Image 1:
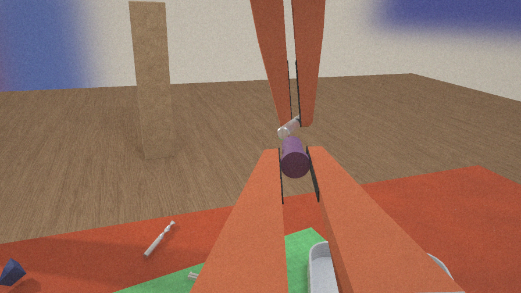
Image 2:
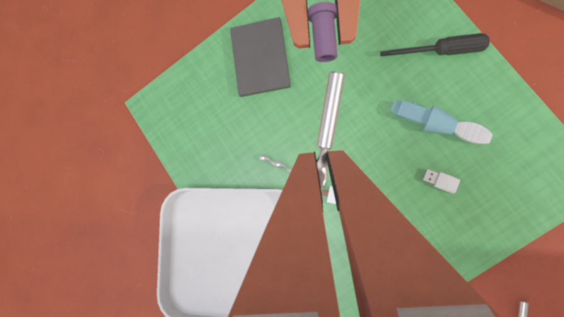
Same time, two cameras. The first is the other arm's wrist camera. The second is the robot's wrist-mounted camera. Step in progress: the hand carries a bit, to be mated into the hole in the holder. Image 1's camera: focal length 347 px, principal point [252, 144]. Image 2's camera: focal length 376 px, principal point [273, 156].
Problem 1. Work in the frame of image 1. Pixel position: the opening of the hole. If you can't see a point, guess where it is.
[291, 145]
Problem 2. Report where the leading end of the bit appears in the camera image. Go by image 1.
[282, 133]
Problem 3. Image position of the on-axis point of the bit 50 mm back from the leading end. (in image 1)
[298, 121]
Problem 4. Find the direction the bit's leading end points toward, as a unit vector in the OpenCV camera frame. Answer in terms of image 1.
[-0.29, 0.20, -0.94]
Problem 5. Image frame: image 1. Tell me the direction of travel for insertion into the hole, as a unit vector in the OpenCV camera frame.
[-0.03, 0.39, -0.92]
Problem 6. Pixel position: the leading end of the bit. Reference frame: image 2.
[337, 72]
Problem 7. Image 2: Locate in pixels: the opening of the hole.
[326, 58]
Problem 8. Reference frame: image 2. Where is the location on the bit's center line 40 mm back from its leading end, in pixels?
[321, 160]
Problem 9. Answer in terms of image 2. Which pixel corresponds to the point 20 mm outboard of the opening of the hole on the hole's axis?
[330, 100]
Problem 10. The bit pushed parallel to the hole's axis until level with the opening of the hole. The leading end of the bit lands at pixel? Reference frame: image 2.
[335, 54]
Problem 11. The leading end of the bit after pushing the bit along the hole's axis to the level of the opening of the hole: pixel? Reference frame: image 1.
[283, 139]
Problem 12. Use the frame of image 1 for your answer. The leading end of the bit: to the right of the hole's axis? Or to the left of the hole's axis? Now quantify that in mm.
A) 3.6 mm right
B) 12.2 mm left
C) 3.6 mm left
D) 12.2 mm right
C
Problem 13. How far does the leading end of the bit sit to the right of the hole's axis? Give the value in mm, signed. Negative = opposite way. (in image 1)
-3.6
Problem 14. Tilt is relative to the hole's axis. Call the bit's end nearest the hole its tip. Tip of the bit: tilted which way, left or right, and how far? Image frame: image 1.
13° to the left
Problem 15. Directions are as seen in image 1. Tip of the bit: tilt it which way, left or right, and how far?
13° to the right
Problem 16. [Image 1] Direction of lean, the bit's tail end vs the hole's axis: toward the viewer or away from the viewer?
Away
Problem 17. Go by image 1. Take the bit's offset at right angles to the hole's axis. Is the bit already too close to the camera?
Yes
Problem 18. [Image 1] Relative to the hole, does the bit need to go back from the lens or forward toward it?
Back from the lens, 3.7 mm.
